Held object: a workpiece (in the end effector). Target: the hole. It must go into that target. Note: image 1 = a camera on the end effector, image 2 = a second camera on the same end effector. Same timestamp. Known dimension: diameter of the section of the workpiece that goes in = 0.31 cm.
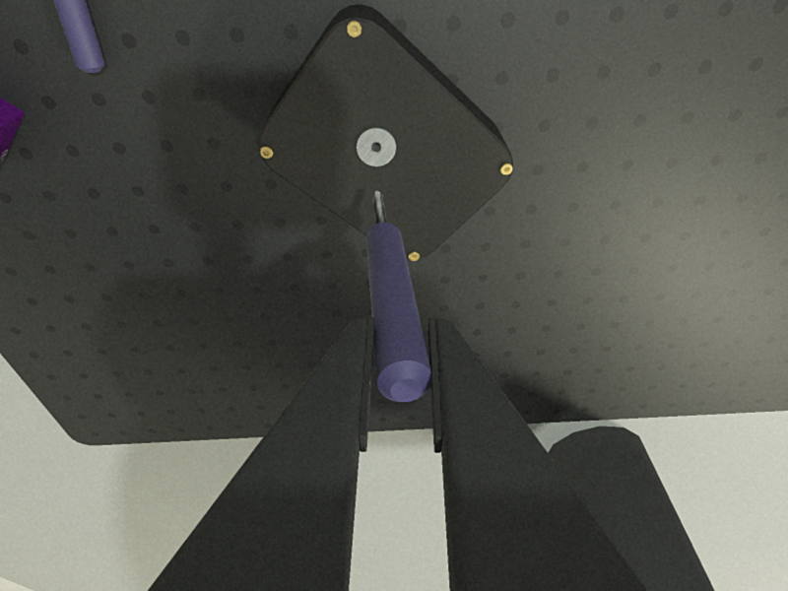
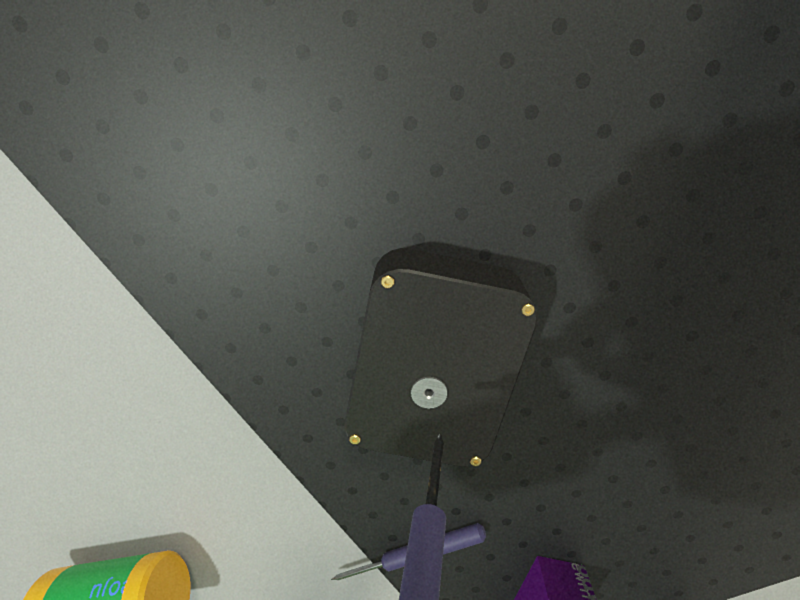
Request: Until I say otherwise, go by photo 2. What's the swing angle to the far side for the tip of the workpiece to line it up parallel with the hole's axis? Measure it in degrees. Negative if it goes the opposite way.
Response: +0.1

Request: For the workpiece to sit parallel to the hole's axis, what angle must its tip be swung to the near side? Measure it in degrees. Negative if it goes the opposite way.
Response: -0.1

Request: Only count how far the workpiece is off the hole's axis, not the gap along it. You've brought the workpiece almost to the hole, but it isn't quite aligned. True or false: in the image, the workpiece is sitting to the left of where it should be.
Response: False

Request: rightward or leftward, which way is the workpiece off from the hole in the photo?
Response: rightward

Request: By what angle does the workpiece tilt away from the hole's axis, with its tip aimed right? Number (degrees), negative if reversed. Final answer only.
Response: +7.6

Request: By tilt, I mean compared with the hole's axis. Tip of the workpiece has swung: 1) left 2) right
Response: 2

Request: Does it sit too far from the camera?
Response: No.

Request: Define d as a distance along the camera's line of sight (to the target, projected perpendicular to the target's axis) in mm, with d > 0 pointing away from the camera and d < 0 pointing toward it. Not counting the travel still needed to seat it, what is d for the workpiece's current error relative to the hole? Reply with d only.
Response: -1
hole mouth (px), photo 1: (376, 147)
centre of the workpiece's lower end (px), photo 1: (376, 191)
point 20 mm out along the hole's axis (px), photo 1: (376, 173)
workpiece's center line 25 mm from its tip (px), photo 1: (381, 224)
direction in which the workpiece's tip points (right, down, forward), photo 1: [-0.08, -0.54, 0.84]
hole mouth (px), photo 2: (429, 393)
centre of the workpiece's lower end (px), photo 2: (440, 434)
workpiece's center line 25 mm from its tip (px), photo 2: (432, 491)
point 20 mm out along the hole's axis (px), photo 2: (430, 427)
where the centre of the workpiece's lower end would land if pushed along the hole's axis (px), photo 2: (437, 389)
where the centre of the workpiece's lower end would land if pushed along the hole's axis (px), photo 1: (376, 157)

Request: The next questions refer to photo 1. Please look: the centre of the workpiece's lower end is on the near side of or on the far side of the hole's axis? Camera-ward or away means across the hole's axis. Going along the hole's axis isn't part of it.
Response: far side

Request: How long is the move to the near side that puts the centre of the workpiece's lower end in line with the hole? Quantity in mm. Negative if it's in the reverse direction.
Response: +3

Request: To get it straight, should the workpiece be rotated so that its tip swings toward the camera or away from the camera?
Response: Toward the camera

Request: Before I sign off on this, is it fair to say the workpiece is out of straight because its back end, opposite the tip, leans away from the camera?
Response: No
